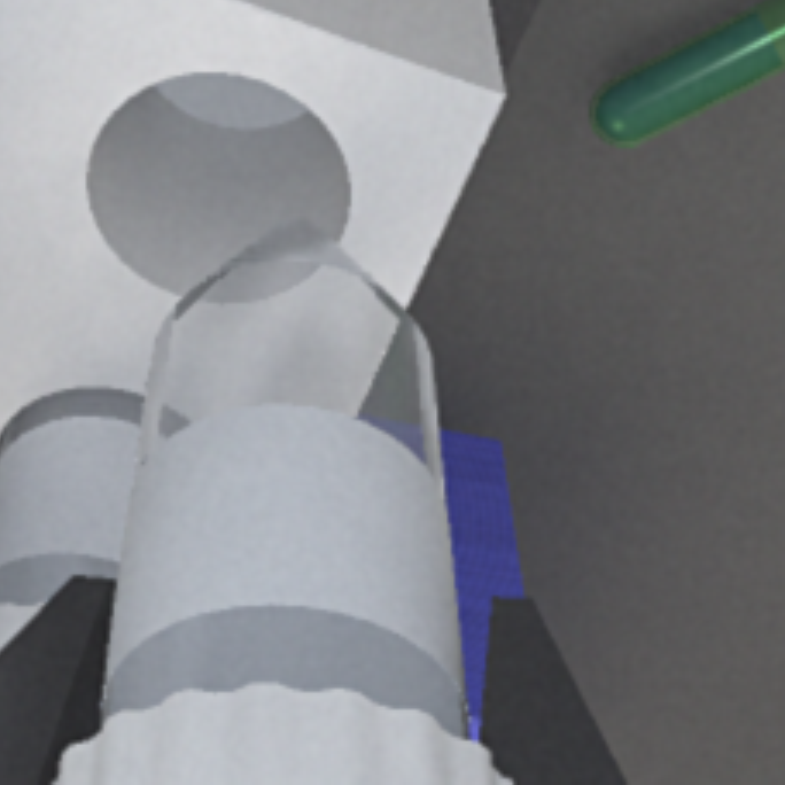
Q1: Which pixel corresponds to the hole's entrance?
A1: [218, 192]
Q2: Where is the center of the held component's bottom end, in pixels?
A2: [297, 244]
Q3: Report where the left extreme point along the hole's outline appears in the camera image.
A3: [86, 176]
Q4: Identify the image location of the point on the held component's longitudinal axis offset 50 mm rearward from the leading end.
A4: [286, 642]
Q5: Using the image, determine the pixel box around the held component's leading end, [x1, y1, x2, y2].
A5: [266, 217, 328, 270]
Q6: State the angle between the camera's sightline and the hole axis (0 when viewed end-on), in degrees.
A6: 31°
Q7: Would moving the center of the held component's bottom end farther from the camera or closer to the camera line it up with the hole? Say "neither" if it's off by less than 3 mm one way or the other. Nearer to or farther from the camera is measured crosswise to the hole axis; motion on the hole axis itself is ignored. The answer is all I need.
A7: closer
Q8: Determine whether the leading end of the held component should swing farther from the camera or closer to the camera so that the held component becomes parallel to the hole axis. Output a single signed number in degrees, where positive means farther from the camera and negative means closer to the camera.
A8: 0
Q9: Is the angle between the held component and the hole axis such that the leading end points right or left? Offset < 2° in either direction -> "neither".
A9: neither
